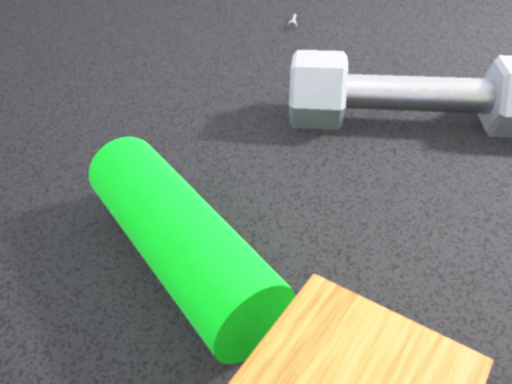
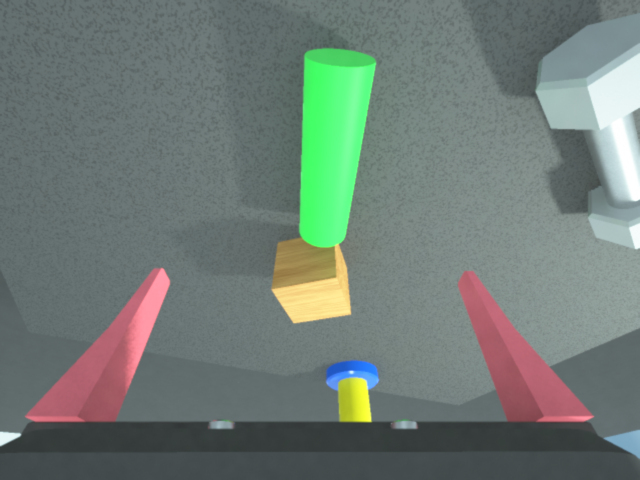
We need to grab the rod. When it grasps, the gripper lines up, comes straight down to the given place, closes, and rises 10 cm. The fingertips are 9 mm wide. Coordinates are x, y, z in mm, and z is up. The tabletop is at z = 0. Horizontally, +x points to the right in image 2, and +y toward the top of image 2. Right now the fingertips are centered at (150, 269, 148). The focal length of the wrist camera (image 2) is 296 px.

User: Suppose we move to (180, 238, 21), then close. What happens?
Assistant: It's held firmly, and lifts cleanly.

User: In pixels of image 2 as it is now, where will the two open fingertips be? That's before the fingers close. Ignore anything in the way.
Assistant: (284, 167) and (428, 169)

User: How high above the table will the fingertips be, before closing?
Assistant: 21 mm
